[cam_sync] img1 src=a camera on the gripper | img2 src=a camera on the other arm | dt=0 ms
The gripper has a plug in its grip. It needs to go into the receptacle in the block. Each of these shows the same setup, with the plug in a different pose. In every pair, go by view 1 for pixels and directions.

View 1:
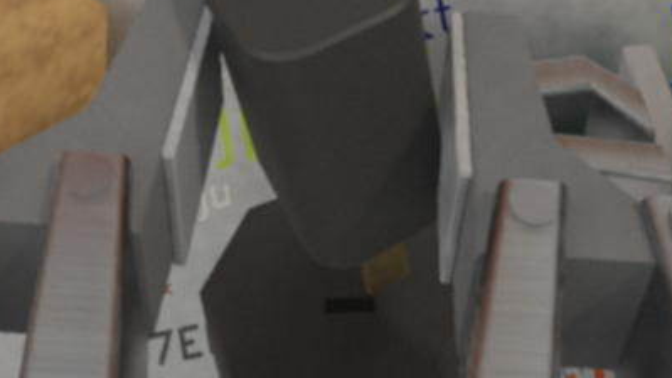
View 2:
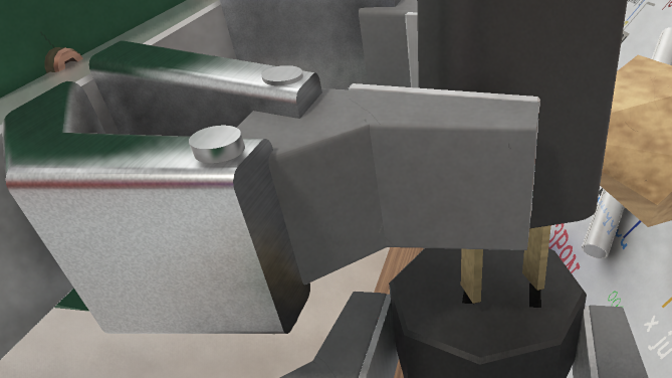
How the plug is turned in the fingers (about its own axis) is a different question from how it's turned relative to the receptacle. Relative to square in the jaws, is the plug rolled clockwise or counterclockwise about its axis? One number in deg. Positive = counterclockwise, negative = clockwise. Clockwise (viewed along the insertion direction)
29.3
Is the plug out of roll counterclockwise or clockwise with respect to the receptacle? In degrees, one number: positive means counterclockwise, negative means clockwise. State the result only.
26.0
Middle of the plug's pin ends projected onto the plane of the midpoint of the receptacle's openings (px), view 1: [369, 263]

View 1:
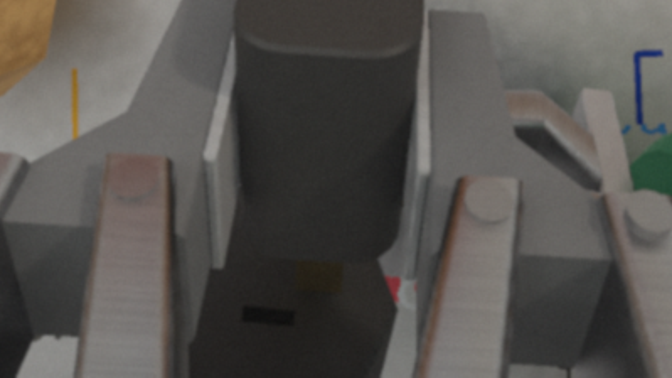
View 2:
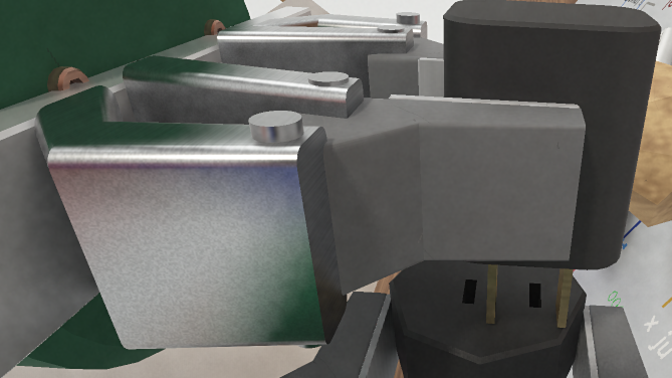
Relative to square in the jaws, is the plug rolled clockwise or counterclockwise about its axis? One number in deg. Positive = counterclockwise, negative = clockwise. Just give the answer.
0.0
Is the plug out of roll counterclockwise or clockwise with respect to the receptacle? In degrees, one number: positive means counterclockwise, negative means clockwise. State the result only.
0.0
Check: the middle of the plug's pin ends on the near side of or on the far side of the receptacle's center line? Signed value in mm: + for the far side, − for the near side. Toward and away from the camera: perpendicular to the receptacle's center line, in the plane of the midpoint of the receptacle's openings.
4.7
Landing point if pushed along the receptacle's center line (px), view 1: [322, 248]

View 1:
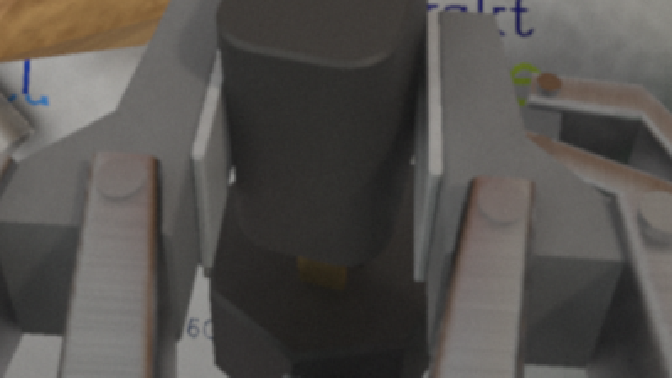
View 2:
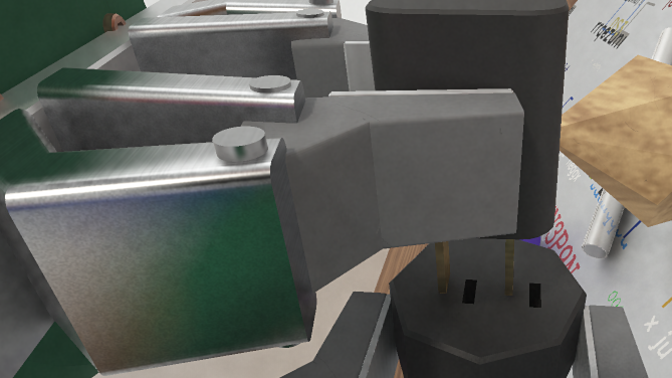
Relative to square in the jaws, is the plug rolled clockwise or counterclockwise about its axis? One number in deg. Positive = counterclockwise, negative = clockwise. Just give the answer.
-11.5
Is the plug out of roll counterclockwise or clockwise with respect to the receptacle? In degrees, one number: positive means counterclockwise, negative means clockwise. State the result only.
0.0
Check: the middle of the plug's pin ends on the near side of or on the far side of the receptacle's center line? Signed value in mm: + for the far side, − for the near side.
-4.7
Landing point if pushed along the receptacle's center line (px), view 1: [334, 244]

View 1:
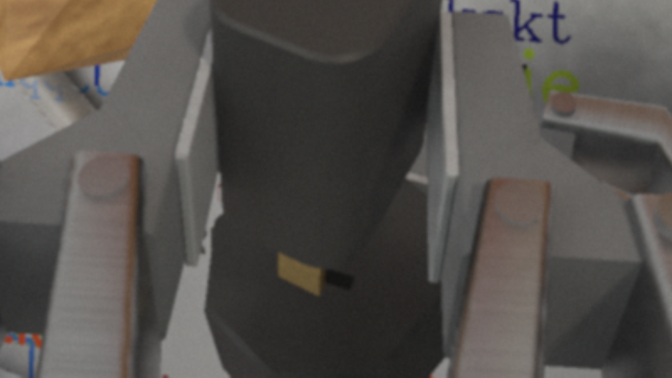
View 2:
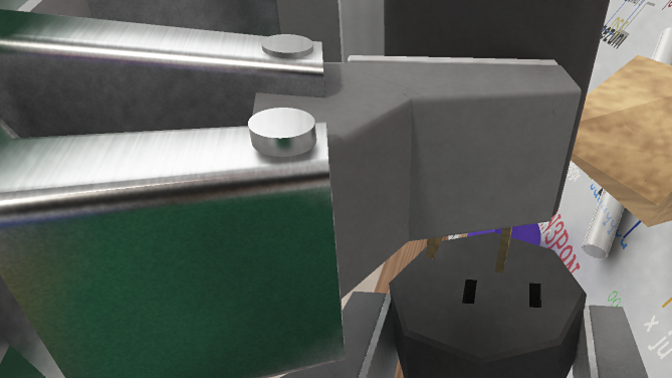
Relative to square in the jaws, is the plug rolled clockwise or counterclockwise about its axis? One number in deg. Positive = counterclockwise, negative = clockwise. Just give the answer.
-24.3
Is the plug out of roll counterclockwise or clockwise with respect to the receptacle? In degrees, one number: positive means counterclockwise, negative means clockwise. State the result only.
-6.0
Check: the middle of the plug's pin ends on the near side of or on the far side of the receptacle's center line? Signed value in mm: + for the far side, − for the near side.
-5.8
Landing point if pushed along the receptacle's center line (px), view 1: [328, 278]

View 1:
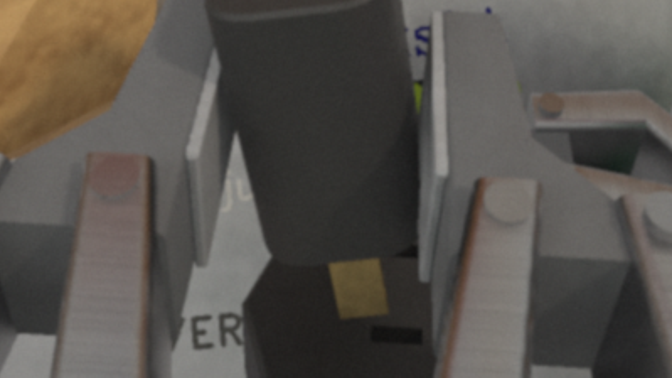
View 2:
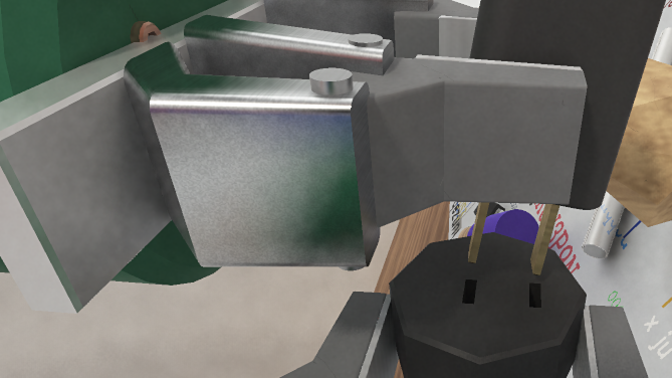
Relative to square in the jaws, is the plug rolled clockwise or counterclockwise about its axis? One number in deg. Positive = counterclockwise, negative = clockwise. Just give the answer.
1.5
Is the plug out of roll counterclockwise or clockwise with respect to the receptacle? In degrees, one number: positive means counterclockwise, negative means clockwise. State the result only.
2.5
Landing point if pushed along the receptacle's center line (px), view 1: [364, 289]
